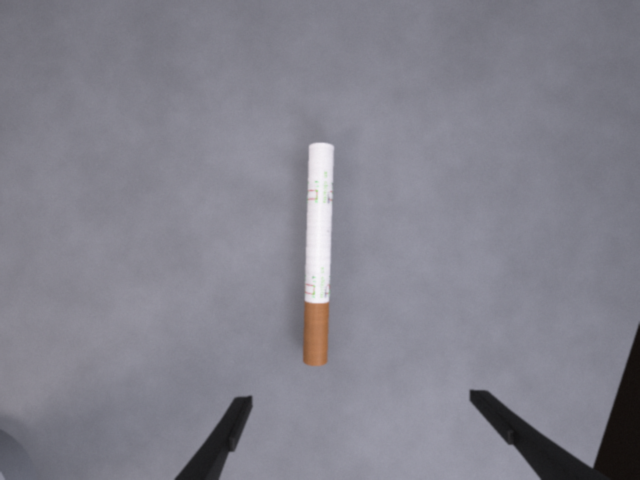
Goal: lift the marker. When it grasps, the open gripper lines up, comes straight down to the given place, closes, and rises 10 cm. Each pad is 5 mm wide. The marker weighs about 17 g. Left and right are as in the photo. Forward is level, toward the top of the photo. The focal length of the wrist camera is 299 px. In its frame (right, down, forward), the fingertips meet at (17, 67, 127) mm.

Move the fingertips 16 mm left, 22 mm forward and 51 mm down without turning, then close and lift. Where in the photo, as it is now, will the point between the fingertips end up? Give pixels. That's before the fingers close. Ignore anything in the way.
(322, 313)

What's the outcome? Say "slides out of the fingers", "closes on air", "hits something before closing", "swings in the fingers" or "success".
closes on air

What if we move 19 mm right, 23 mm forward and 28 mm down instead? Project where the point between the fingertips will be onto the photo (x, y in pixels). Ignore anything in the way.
(389, 324)

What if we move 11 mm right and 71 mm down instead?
(364, 338)

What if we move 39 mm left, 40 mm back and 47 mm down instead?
(284, 420)
